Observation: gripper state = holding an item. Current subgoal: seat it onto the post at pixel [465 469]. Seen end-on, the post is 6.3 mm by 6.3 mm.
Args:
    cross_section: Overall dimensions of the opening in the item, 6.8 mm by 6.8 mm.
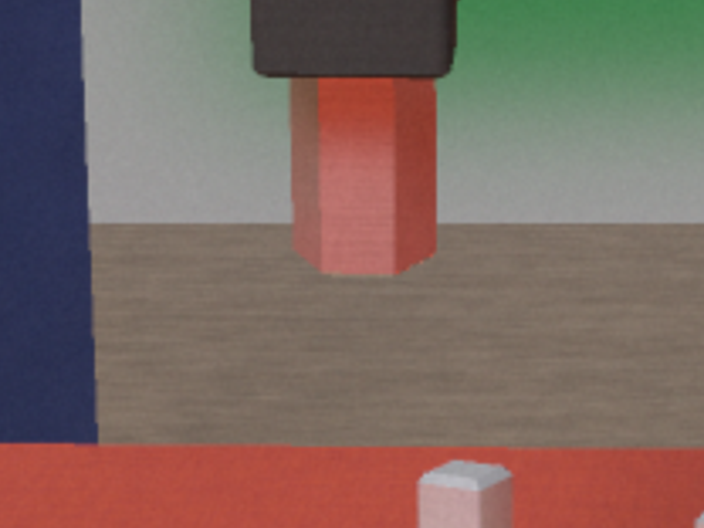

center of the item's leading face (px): [364, 254]
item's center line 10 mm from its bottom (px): [363, 146]
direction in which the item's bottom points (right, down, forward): [0.01, 0.93, 0.36]
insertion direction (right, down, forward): [0.02, 0.98, 0.18]
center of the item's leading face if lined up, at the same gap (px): [462, 261]
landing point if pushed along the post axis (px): [368, 458]
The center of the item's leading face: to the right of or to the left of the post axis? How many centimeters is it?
0.9 cm left
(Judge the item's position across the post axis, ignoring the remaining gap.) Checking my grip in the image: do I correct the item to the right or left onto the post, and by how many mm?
Right, 9 mm
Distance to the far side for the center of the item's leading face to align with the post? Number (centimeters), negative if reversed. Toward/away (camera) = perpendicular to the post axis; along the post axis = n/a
-0.4
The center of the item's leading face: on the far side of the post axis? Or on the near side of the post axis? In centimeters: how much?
0.4 cm to the far side
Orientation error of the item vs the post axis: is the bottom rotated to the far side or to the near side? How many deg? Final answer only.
11° to the far side
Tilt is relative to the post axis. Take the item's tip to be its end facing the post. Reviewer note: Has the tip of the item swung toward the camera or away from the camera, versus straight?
The tip has swung 11° away from the camera.
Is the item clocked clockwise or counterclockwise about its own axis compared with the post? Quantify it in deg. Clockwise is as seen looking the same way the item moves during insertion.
26° counterclockwise
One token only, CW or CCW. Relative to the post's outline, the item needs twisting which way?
CW
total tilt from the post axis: 11°
